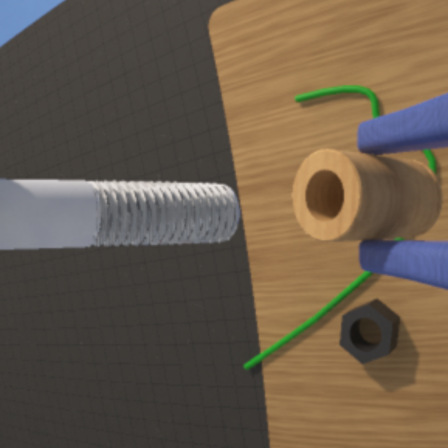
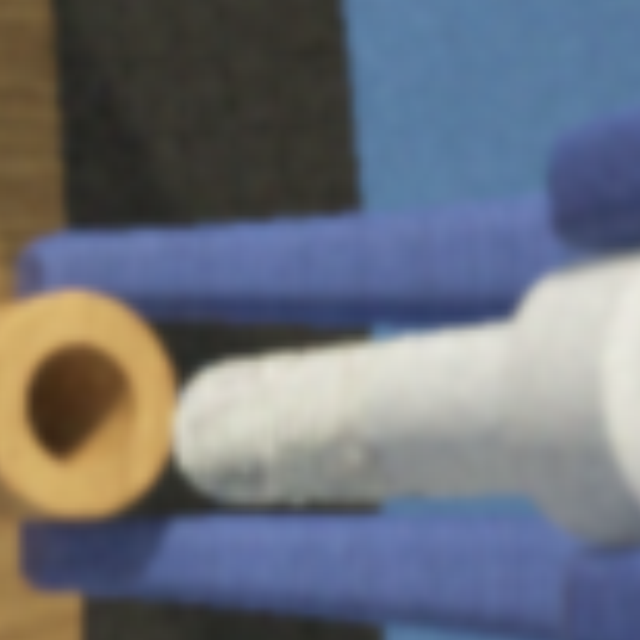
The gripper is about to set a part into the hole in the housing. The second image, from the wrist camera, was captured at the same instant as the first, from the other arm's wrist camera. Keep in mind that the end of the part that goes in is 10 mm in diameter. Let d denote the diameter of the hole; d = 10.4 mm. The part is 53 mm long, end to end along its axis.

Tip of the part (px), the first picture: (222, 212)
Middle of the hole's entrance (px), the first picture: (324, 195)
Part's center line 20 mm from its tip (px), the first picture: (116, 213)
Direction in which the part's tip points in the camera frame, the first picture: [0.90, -0.01, 0.44]
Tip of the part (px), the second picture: (232, 433)
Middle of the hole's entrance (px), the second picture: (80, 405)
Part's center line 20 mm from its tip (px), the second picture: (387, 420)
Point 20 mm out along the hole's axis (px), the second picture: (202, 390)
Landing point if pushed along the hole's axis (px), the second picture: (71, 447)
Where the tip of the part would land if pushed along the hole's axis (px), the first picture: (321, 212)
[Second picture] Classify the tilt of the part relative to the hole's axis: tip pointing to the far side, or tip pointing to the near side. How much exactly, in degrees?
1° to the far side
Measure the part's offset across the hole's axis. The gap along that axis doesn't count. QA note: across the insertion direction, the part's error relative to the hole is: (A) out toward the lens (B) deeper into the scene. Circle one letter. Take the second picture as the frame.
A
